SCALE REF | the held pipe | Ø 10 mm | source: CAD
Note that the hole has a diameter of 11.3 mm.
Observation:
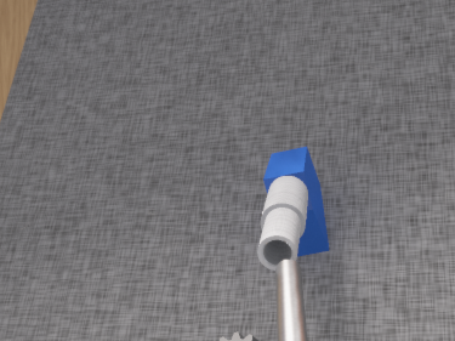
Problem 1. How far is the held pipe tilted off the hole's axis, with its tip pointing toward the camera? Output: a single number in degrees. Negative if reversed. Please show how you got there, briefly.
Tip at [288, 269]
30 mm back along its center line: [291, 320]
If it were straight, that would be at [282, 312]
The difference has a component of 6.9 px away from the camera
At about 2.4 px/mm, that's 6.9 / 2.4 = 2.9 mm
Its tail end leans asin(2.9 / 30) = 6° that way, so its tip points toward the camera
Answer: +6
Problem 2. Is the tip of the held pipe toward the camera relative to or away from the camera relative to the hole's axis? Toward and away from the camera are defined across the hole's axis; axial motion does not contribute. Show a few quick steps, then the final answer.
Tip at [288, 269], hole at [277, 253]
Gap along the axis ≈ 2.5 mm
Pushed straight in, it lands at [288, 266]
Its miss has a component of 11.3 px away from the camera
Scale that way ≈ 2.23 px/mm
Offset = 11.3 / 2.23 = 5.1 mm
Answer: away
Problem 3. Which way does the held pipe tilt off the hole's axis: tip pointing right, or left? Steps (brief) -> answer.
Tip at [288, 269]
30 mm back along its center line: [291, 320]
If it were straight, that would be at [282, 312]
The difference has a component of 10.2 px right
At about 2.91 px/mm, that's 10.2 / 2.91 = 3.5 mm
Its tail end leans asin(3.5 / 30) = 7° that way, so its tip points left
Answer: left
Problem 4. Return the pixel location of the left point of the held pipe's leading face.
[275, 268]
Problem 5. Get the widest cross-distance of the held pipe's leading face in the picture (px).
25 px
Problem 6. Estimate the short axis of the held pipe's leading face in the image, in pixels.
20 px
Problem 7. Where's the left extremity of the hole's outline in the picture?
[263, 251]
